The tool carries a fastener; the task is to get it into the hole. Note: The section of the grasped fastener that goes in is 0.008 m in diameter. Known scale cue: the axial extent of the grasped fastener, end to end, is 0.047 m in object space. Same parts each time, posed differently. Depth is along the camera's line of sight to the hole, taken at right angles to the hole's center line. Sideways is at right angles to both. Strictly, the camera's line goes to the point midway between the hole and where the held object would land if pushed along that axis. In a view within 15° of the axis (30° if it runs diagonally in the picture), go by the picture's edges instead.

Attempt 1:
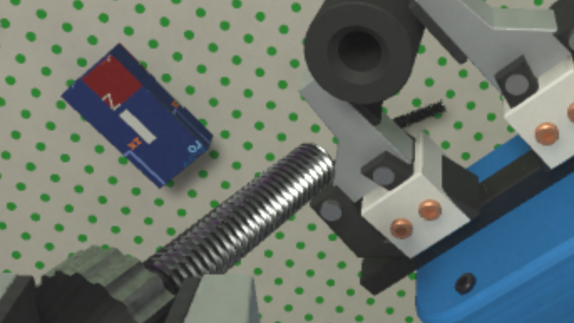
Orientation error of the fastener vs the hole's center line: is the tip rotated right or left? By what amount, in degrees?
18.7 deg right
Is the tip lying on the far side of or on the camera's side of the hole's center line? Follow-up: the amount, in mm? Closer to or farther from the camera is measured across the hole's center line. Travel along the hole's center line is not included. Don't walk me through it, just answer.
6 mm to the far side
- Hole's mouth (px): (358, 55)
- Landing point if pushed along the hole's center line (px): (351, 81)
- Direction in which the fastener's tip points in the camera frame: [0.42, -0.44, 0.79]

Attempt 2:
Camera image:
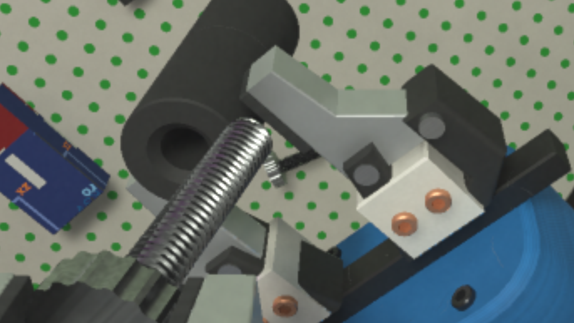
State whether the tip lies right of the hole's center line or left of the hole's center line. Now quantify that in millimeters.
8 mm right
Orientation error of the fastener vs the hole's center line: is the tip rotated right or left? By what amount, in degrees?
7.3 deg right
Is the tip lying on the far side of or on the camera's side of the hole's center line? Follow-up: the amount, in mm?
10 mm to the camera's side
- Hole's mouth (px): (182, 154)
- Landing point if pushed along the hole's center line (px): (253, 130)
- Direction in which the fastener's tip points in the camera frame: [0.19, -0.54, 0.82]

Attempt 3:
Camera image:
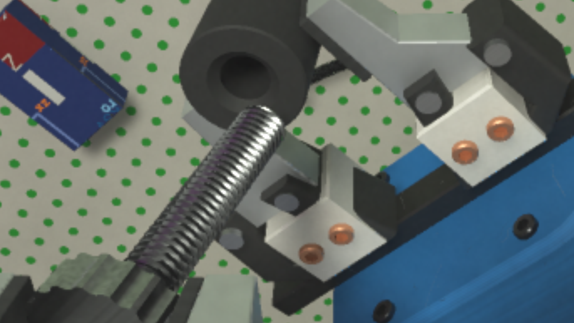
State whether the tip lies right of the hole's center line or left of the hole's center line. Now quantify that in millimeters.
5 mm right
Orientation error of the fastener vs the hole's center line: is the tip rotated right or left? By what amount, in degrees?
11.7 deg right
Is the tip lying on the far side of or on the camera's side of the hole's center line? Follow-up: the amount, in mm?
2 mm to the far side
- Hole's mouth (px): (243, 83)
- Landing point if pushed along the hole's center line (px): (269, 105)
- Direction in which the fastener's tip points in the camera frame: [0.24, -0.59, 0.77]
